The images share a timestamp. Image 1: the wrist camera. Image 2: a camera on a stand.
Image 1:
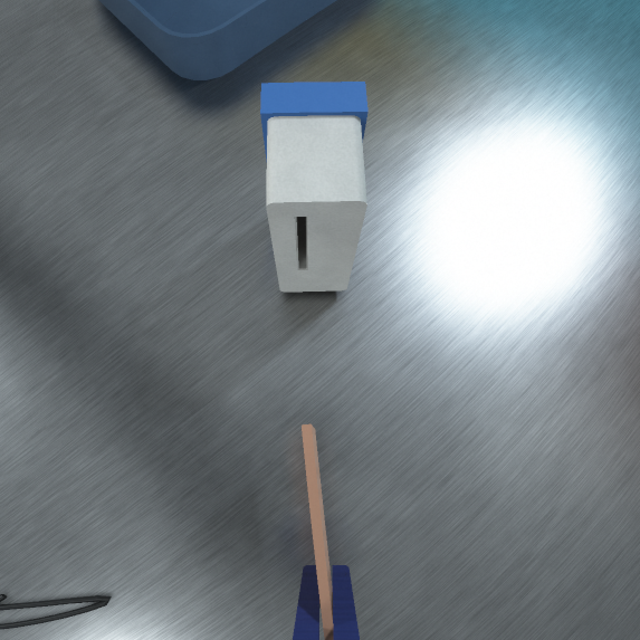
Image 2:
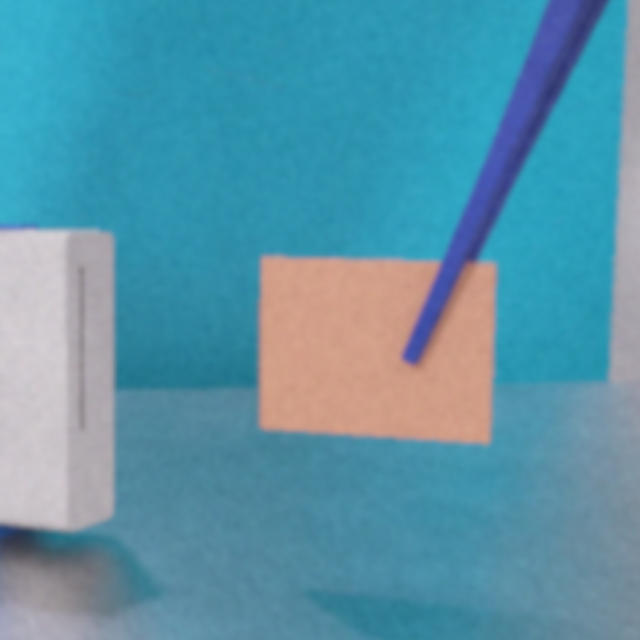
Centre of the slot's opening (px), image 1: (302, 246)
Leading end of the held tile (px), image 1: (309, 426)
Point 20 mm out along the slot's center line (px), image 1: (303, 303)
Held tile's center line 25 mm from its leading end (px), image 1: (317, 506)
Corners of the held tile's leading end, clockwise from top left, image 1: (301, 424), (311, 423), (315, 428), (307, 429)
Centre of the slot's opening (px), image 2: (83, 349)
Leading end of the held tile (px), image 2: (262, 343)
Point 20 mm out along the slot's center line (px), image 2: (139, 353)
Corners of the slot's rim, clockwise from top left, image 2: (80, 268), (85, 267), (85, 429), (80, 431)
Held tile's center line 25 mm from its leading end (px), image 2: (343, 347)
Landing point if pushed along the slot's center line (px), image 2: (84, 334)
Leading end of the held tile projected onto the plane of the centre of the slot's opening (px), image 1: (304, 241)

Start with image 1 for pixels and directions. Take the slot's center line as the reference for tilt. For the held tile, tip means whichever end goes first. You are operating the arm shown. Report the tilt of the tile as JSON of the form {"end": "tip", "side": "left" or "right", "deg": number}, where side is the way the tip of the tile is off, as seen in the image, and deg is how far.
{"end": "tip", "side": "left", "deg": 4}

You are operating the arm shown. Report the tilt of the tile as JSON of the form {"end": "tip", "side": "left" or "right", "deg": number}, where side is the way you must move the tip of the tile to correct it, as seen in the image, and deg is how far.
{"end": "tip", "side": "right", "deg": 4}

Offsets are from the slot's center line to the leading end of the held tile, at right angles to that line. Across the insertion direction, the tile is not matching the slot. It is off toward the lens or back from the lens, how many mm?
Toward the lens, 5 mm.

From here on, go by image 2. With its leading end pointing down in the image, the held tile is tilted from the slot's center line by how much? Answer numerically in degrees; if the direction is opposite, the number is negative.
0
